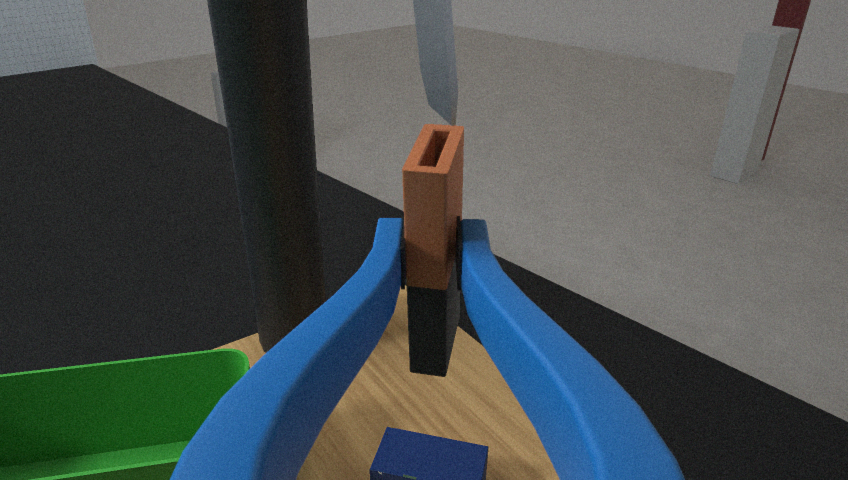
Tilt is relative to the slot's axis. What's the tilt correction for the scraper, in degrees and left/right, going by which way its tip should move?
5° left
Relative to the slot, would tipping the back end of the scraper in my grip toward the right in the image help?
Yes
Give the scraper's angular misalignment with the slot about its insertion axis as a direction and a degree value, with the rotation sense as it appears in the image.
anticlockwise 31 deg
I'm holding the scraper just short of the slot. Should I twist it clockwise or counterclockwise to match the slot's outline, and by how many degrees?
Clockwise, 31 degrees.
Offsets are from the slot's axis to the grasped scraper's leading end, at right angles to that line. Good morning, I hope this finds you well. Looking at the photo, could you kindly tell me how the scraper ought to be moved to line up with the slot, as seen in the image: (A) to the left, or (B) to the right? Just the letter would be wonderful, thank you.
A
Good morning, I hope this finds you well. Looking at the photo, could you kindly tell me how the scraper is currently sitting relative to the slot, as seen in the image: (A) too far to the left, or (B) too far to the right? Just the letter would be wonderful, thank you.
B
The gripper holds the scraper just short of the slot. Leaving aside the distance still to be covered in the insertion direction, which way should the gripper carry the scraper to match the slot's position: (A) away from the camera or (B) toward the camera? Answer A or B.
A
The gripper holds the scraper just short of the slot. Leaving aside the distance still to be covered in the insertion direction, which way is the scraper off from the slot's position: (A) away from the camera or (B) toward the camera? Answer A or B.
B
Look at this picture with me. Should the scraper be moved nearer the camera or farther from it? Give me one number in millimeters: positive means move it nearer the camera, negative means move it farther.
-8.9 mm
